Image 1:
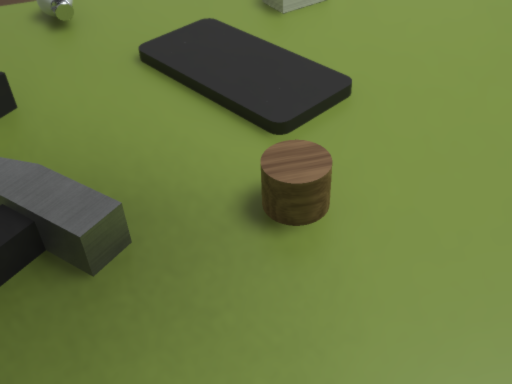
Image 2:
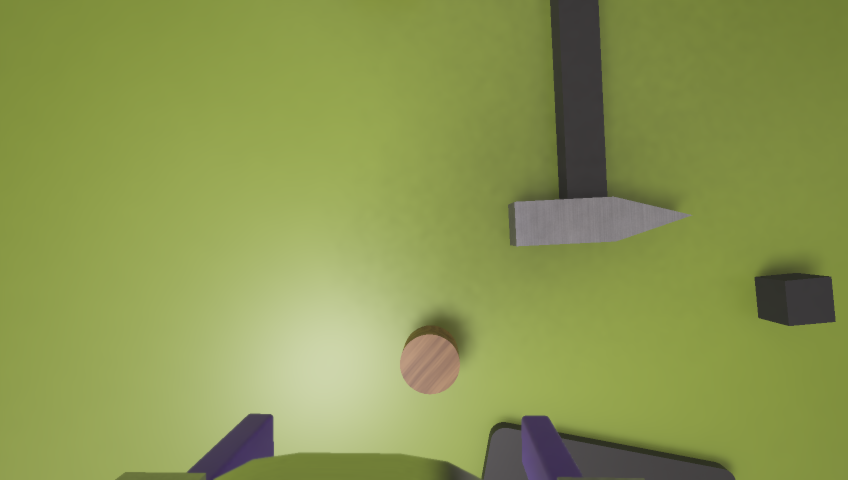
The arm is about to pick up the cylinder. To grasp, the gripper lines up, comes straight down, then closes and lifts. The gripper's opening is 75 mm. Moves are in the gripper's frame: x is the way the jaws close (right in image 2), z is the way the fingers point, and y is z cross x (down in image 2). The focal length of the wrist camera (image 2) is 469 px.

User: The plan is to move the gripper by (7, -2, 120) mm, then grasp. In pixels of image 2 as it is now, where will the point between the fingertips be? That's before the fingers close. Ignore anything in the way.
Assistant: (429, 340)

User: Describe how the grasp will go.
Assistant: It's held firmly, and lifts cleanly.

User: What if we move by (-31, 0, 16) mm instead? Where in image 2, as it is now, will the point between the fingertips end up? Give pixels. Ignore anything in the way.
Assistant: (310, 414)
